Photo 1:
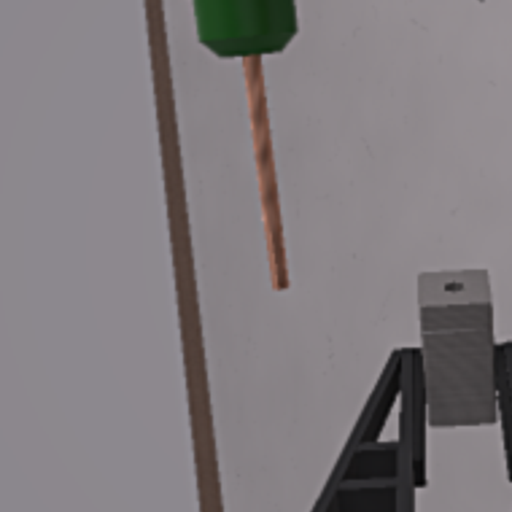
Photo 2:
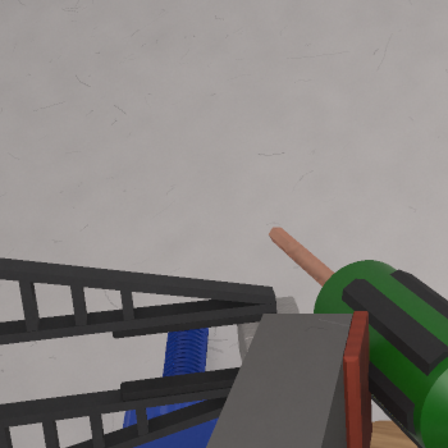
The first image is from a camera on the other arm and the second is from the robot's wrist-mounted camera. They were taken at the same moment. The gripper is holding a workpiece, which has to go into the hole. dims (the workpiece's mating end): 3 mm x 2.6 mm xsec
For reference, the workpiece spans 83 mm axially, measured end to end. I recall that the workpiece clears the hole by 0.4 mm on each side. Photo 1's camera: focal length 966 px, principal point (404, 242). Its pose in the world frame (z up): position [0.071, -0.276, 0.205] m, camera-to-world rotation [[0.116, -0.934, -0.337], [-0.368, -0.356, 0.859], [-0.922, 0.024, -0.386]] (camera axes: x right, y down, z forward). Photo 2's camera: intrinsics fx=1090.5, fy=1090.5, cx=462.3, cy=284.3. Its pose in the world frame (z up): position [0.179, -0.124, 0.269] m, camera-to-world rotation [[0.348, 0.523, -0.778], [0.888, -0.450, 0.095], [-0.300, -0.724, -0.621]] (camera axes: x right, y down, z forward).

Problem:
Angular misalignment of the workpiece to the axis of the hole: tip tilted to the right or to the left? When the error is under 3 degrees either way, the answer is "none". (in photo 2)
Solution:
Left
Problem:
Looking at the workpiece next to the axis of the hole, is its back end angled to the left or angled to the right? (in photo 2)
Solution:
Right
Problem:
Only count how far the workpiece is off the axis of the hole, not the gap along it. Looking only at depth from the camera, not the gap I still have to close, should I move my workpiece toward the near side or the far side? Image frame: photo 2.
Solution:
Toward the far side.
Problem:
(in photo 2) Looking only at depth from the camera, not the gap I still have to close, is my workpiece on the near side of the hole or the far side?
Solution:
It's on the near side.
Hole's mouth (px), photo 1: (454, 287)
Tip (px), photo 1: (281, 288)
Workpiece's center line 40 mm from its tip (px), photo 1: (250, 49)
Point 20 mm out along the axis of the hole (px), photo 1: (447, 175)
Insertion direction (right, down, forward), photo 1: [0.08, 0.91, 0.41]
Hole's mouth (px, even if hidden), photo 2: (281, 372)
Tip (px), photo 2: (276, 233)
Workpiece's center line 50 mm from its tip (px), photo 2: (383, 328)
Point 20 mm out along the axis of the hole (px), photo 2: (295, 420)
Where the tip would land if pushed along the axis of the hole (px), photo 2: (275, 231)
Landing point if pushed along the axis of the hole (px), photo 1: (282, 296)
